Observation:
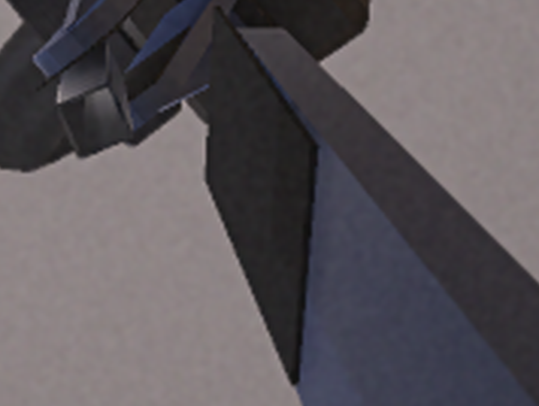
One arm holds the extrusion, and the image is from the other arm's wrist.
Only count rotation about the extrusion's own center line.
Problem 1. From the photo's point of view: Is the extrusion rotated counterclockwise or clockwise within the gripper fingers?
clockwise

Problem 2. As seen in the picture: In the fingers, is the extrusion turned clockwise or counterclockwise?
clockwise
